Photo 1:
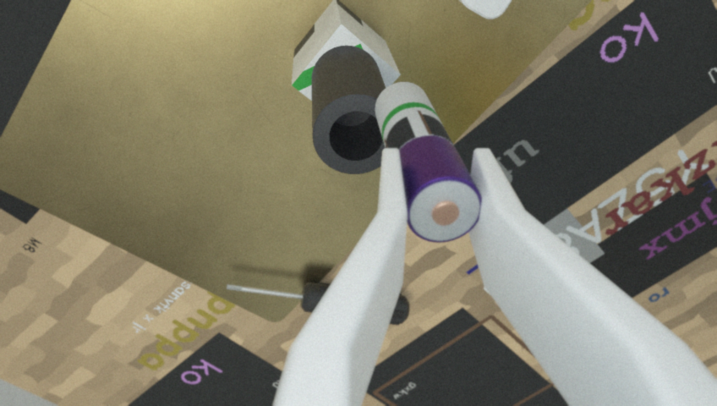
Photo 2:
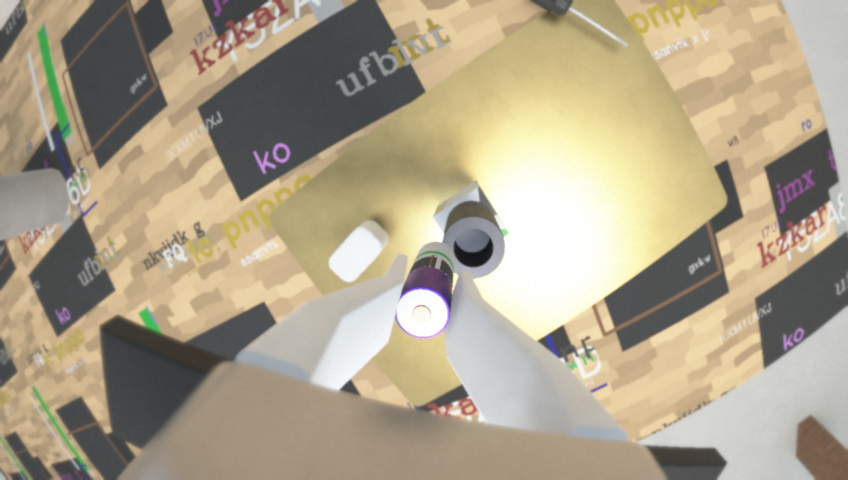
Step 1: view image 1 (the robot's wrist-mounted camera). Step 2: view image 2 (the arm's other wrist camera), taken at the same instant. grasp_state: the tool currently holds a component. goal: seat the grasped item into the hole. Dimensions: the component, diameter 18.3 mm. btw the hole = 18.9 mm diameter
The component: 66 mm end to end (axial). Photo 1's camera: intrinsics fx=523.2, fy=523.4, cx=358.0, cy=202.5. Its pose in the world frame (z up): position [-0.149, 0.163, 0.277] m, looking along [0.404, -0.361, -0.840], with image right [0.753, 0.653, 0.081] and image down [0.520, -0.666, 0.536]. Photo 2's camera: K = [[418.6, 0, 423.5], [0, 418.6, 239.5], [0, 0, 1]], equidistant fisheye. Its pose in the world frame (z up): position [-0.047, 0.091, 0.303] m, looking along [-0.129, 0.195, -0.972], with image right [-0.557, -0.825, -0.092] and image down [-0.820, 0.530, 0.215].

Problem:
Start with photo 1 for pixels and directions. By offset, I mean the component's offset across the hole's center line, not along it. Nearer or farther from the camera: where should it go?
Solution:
farther
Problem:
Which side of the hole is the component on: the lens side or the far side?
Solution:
the lens side
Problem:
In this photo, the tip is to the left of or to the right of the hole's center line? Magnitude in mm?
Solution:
17.6 mm right
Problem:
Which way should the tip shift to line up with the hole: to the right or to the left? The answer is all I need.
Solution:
left
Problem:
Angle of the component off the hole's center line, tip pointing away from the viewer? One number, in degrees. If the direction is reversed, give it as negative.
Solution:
0
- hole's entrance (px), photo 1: (356, 136)
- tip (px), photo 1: (401, 107)
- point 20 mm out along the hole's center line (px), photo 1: (361, 163)
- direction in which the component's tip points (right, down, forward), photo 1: [-0.08, -0.53, 0.85]
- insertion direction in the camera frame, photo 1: [-0.08, -0.54, 0.84]
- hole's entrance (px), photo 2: (473, 248)
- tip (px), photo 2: (435, 259)
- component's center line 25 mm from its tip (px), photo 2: (431, 275)
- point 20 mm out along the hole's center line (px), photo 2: (474, 259)
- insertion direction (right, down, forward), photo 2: [0.09, -0.21, 0.97]
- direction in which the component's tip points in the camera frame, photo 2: [0.10, -0.22, 0.97]
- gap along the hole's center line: 0.2 mm
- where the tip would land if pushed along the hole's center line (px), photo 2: (436, 259)
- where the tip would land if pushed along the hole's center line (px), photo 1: (401, 107)
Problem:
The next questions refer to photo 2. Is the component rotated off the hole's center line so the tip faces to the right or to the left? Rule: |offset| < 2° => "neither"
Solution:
neither
